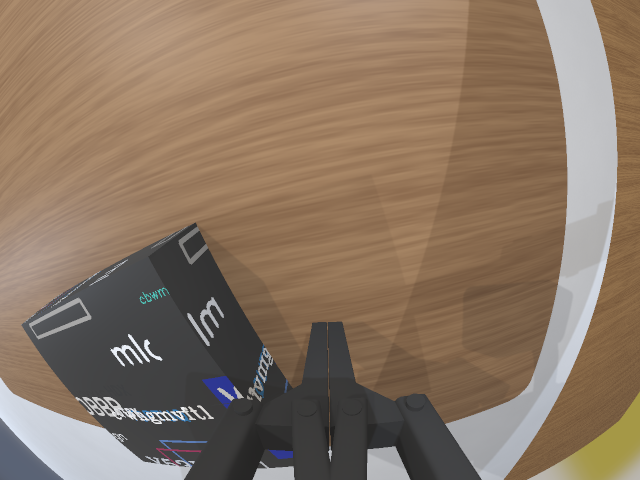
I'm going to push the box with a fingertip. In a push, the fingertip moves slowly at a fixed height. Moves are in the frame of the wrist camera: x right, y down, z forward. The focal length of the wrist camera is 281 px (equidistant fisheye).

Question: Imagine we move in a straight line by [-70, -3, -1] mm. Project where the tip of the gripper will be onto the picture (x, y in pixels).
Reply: [150, 317]

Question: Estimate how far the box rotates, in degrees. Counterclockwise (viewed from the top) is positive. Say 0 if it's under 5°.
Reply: 24

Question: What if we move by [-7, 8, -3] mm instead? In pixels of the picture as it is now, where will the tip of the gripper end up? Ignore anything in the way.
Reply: [307, 361]

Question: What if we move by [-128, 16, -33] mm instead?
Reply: [23, 357]
